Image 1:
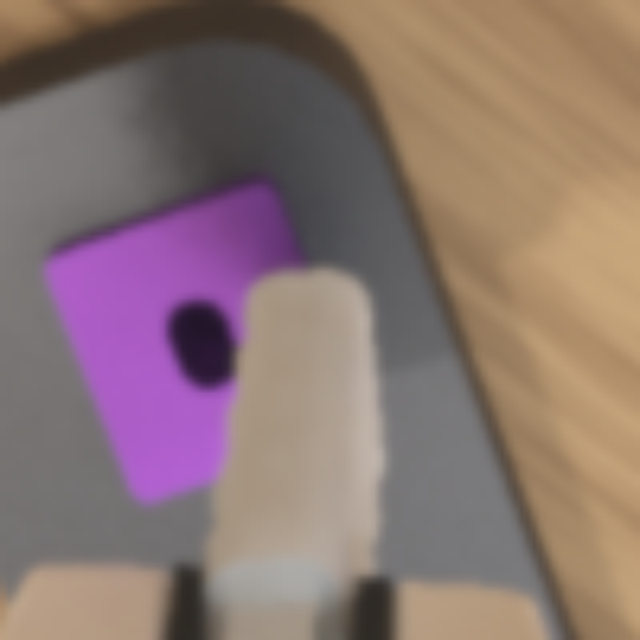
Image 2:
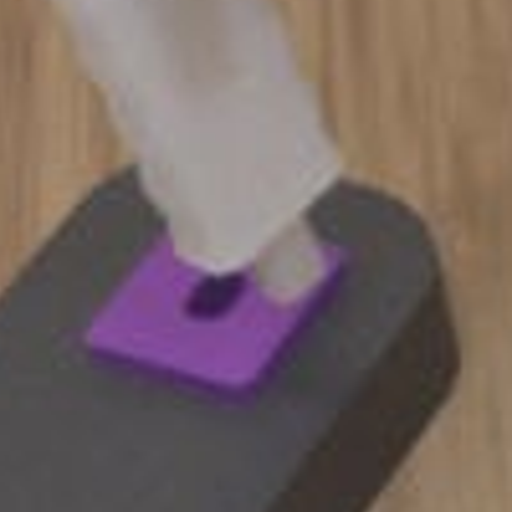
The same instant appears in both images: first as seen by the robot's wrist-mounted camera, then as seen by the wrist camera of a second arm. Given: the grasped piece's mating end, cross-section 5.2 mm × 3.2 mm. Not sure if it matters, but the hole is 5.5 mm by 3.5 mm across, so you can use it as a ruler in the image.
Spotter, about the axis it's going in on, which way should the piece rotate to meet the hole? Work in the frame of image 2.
Counterclockwise

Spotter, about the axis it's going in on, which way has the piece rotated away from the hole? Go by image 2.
Clockwise

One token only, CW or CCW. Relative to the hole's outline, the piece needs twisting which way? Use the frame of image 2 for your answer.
CCW

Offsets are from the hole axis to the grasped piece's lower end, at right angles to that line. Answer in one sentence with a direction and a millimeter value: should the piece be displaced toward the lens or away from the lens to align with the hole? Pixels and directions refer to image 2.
It should be displaced 4.3 mm away from the lens.

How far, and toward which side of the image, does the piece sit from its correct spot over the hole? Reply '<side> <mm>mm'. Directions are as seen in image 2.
right 5.7mm

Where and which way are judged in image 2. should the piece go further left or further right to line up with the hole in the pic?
further left

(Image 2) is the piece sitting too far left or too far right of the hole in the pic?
too far right

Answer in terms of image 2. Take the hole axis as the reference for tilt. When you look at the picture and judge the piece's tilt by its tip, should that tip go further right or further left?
The tip should go further left.

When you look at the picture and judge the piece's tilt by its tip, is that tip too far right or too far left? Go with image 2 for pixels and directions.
The tip is too far right.

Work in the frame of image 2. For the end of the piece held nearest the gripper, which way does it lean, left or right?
left
